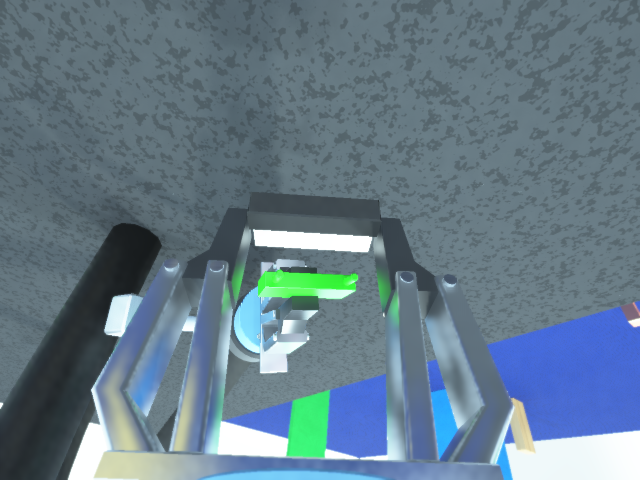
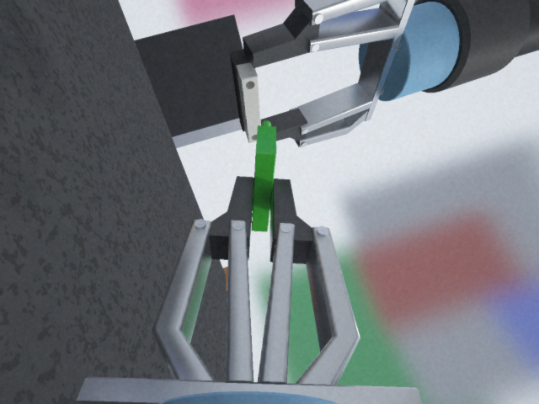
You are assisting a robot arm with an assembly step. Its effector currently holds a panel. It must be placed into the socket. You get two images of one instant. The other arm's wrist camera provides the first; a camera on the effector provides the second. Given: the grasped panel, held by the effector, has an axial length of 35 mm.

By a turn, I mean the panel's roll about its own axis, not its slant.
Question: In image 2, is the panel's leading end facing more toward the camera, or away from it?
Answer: away
